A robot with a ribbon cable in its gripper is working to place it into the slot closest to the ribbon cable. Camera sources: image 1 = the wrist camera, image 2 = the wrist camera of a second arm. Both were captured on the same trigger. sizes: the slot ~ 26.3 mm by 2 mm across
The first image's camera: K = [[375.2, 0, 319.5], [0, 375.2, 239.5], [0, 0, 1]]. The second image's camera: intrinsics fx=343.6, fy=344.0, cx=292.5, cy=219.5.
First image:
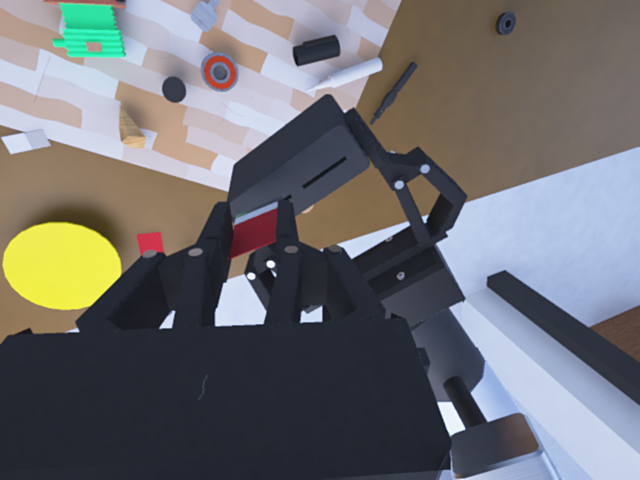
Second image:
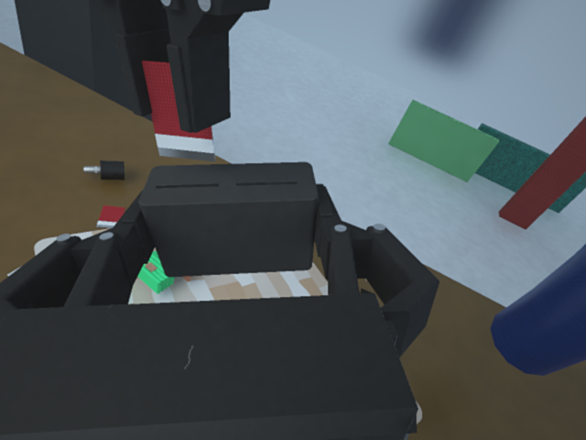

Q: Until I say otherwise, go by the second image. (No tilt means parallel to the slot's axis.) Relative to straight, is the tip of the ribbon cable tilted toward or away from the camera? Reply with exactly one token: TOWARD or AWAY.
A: TOWARD
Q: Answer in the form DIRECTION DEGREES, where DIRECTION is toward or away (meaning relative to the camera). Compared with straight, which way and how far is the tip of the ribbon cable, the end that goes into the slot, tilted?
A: toward 4
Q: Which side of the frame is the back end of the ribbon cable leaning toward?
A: Right
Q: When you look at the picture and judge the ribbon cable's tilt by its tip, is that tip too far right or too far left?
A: The tip is too far left.
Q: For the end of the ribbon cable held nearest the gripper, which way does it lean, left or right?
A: right
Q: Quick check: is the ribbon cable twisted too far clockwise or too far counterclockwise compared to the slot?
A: clockwise
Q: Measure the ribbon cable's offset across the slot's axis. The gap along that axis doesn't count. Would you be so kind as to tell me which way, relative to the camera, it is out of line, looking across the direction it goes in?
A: Away from the camera
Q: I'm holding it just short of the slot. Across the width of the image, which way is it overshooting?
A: To the right.
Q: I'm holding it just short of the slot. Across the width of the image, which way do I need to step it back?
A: To the left.
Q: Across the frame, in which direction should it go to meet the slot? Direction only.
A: left
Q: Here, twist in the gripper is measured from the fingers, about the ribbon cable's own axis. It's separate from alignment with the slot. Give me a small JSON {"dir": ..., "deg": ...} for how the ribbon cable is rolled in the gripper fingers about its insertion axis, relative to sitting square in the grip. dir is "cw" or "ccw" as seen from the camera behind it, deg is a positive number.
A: {"dir": "ccw", "deg": 23}
